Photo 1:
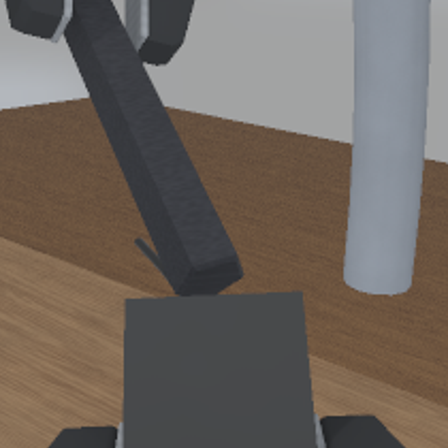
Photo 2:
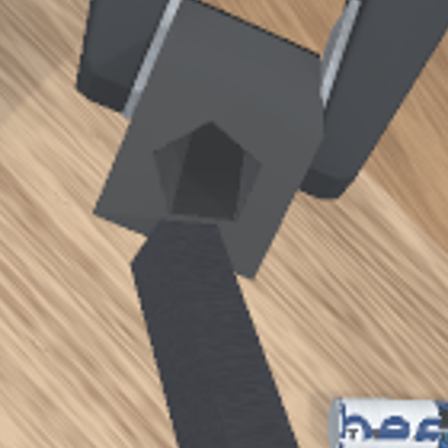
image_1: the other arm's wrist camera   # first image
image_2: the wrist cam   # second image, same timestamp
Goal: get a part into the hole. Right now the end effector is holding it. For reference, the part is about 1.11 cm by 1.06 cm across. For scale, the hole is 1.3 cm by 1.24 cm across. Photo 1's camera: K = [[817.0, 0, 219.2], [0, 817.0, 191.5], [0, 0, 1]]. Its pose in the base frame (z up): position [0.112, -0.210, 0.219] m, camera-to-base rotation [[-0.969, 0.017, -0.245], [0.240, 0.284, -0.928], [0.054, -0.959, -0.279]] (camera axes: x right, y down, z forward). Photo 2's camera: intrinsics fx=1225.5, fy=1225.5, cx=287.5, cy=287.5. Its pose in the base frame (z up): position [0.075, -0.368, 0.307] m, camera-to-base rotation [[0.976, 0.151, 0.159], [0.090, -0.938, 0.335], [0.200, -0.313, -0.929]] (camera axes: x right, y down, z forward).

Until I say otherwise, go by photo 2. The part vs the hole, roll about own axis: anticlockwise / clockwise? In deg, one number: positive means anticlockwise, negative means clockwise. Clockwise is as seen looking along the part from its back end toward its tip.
27
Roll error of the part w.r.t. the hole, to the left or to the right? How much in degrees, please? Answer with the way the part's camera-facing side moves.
27 degrees left
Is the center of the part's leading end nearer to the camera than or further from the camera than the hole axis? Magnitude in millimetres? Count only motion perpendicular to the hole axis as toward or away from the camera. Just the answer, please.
6.6 mm further
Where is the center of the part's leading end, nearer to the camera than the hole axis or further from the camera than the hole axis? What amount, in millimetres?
6.6 mm further
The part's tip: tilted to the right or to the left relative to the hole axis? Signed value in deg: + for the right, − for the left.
-19
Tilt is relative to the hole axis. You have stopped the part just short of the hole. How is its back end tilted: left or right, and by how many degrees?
Right, 19°
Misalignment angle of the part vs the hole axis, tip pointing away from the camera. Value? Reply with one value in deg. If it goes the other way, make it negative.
-10
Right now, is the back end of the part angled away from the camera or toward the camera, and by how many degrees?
Away from the camera, 10 degrees
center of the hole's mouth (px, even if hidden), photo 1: (214, 324)
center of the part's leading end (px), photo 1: (213, 281)
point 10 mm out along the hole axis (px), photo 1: (212, 255)
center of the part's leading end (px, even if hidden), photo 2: (178, 251)
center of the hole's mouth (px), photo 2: (206, 175)
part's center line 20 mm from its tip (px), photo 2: (214, 365)
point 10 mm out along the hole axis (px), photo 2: (199, 206)
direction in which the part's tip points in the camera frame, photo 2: [-0.26, -0.62, 0.74]
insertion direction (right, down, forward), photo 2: [0.01, -0.43, 0.90]
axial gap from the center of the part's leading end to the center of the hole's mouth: 9.0 mm
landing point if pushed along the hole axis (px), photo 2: (184, 222)
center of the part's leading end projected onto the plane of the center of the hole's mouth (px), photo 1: (215, 340)
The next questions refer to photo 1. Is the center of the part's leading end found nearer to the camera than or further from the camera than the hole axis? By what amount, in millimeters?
6.8 mm further
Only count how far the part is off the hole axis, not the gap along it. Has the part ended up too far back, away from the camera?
Yes
